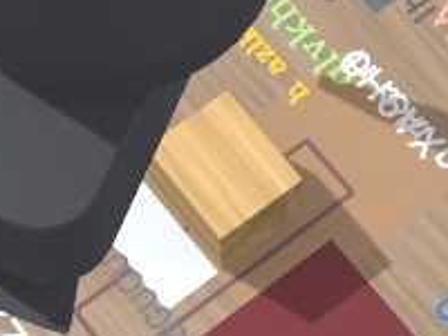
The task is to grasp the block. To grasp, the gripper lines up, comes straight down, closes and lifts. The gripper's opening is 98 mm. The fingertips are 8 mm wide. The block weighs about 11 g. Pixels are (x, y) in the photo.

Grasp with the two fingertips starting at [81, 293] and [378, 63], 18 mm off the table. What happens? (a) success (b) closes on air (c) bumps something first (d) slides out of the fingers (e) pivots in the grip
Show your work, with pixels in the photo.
Way in: clear.
The fingers overlap it by 4 mm from their tips.
Width at the pads: 26 mm
Once gripped, the pads press on it head-on.
Weight: about 11 g
Center of mass: [224, 180], 3 mm horizontally from the middle of where it's gripped
The pads can hold that.
Answer: a
